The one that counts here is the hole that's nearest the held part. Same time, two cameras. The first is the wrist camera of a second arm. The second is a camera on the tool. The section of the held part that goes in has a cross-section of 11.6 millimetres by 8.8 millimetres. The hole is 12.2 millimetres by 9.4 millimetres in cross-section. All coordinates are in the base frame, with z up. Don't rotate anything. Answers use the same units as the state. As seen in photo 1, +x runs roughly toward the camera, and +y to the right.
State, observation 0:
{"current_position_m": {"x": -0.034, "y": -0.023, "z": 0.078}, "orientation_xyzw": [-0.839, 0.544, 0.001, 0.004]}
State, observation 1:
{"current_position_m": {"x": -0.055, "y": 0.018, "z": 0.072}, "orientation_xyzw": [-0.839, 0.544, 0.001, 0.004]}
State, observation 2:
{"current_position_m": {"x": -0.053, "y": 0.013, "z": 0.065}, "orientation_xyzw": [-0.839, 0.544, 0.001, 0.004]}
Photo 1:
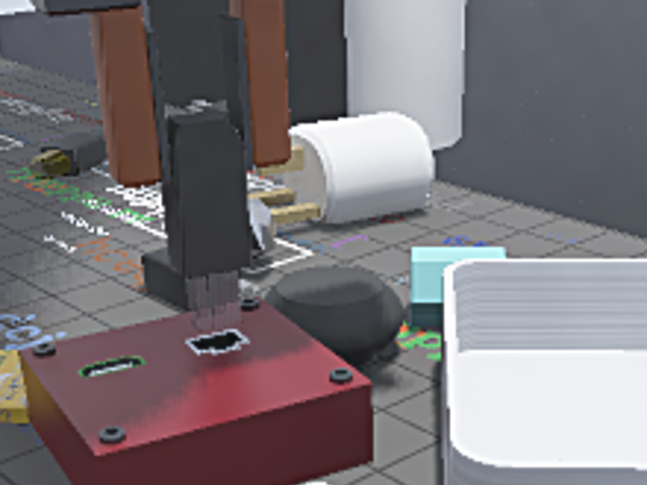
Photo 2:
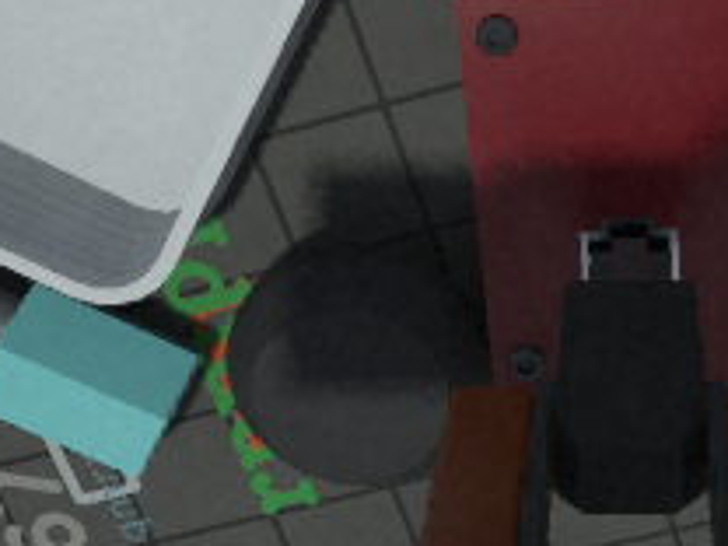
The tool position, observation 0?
{"x": -0.034, "y": -0.023, "z": 0.078}

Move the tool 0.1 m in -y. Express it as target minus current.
{"x": 0.000, "y": -0.100, "z": 0.000}
